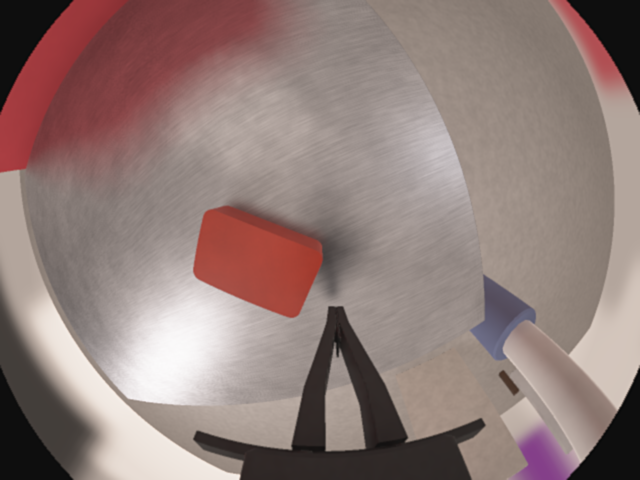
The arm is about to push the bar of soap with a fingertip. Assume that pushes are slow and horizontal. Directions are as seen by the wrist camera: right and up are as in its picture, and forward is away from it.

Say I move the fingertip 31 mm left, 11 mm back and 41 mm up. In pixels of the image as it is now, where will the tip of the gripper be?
(293, 267)

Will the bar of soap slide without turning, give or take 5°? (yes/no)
no

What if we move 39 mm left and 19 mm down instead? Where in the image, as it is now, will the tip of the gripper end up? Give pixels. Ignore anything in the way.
(287, 336)

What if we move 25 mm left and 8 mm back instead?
(303, 319)

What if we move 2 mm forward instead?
(335, 314)
